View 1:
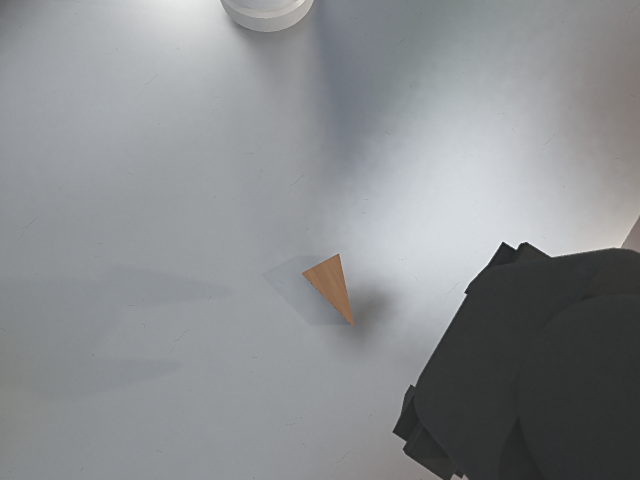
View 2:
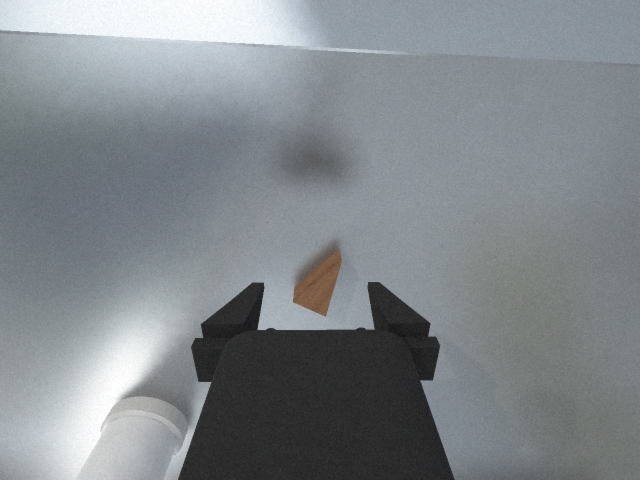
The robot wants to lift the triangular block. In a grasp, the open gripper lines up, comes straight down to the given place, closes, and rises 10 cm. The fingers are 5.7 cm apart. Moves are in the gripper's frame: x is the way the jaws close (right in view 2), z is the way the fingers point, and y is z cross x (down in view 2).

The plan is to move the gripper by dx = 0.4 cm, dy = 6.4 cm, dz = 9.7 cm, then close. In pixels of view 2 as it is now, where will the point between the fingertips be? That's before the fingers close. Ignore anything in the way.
(320, 284)

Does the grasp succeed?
Yes

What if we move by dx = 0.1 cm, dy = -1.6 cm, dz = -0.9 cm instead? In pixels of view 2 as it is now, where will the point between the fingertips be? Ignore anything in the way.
(318, 268)

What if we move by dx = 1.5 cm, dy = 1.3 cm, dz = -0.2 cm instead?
(342, 305)

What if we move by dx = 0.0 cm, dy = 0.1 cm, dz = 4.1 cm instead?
(315, 251)

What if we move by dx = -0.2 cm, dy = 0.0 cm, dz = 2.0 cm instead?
(313, 266)

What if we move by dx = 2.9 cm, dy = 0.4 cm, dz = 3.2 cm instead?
(360, 262)

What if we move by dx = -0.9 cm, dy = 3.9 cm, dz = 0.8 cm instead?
(301, 330)

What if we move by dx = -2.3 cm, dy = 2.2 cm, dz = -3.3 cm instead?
(268, 360)

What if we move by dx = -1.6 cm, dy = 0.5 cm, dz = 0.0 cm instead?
(286, 291)
